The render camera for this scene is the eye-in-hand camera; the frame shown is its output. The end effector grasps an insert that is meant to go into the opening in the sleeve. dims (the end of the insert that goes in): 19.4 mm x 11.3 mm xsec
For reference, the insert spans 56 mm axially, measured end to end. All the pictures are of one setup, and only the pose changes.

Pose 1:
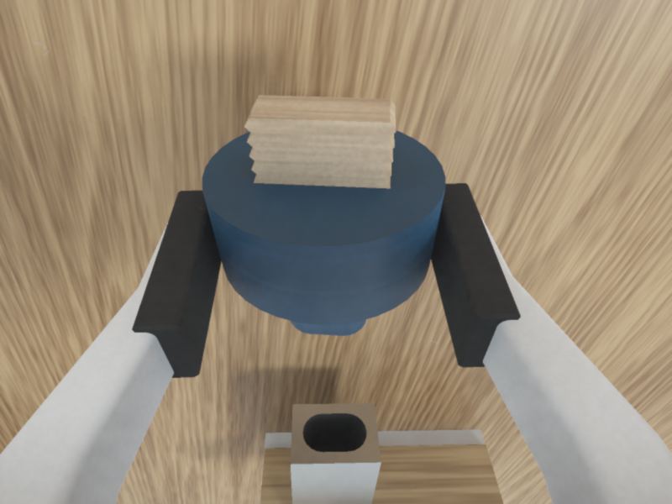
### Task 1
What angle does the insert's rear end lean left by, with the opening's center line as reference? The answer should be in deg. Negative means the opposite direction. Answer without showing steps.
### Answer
+2.5

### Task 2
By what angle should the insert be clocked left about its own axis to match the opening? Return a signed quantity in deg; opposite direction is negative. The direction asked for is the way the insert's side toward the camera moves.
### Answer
-6.4
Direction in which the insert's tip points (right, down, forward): [0.01, 0.71, 0.71]

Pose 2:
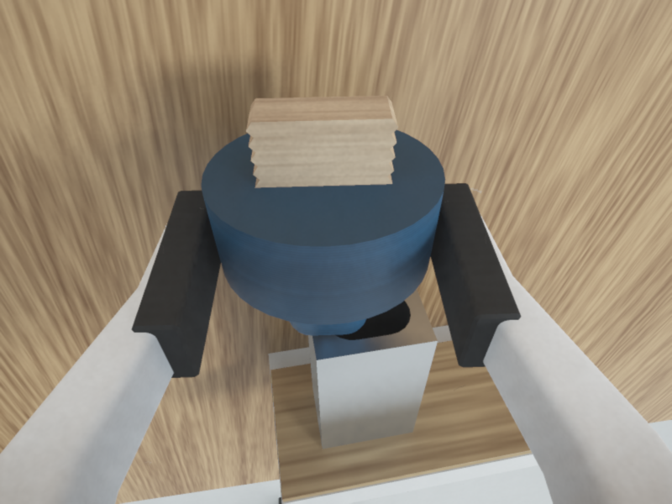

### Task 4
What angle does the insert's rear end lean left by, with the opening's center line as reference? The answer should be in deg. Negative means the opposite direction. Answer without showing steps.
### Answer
0.0

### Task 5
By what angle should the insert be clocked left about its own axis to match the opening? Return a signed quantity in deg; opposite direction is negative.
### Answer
-8.2
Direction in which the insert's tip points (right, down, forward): [0.01, 0.70, 0.71]

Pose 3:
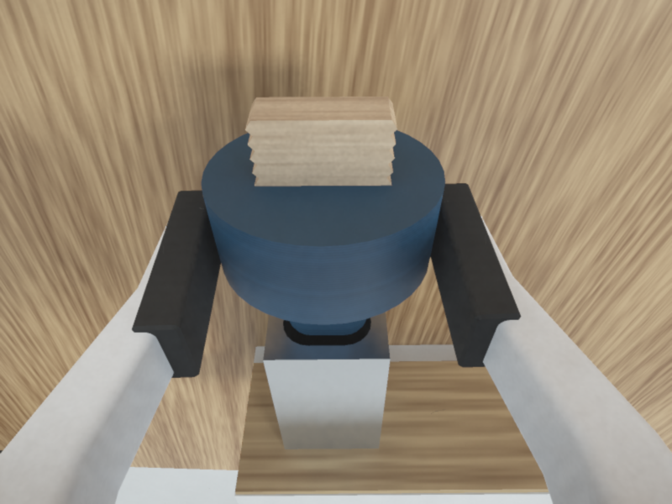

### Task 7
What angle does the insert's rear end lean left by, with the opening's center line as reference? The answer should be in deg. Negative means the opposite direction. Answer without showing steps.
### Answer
-0.6

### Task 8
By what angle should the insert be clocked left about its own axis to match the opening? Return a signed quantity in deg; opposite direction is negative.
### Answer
0.0
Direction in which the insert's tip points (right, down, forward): [0.01, 0.71, 0.71]

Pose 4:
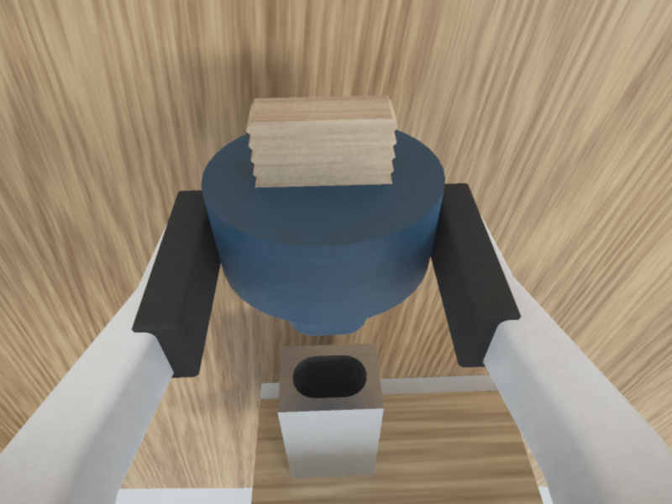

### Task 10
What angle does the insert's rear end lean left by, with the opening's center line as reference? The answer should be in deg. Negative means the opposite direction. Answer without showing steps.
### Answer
0.0

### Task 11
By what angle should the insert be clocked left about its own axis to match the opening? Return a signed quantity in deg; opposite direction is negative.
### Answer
0.0
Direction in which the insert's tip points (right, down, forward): [0.01, 0.71, 0.71]

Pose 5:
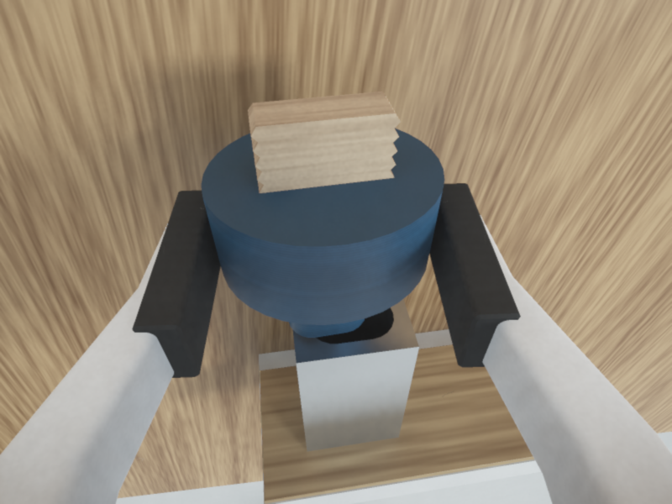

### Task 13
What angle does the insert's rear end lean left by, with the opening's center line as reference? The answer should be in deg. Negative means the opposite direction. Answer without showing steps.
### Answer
-0.2

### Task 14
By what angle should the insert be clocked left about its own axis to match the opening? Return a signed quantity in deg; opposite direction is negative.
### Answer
+2.3
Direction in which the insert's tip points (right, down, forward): [0.00, 0.71, 0.71]

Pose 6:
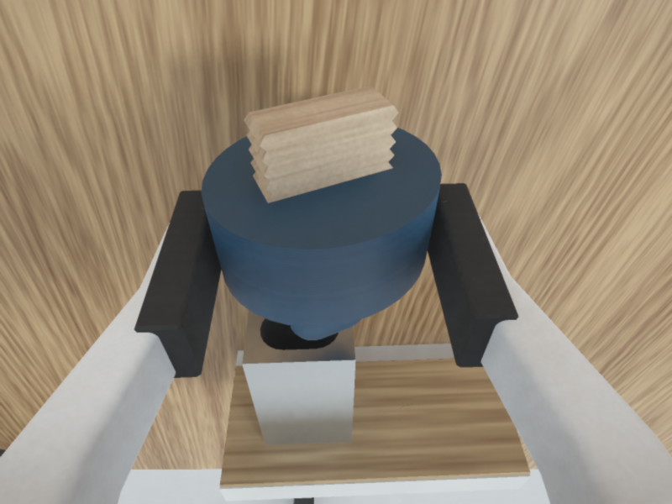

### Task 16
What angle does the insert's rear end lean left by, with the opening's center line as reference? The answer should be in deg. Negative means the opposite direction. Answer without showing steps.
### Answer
-0.1

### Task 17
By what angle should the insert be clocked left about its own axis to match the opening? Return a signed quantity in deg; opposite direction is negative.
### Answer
+22.5
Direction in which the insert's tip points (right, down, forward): [0.00, 0.70, 0.71]
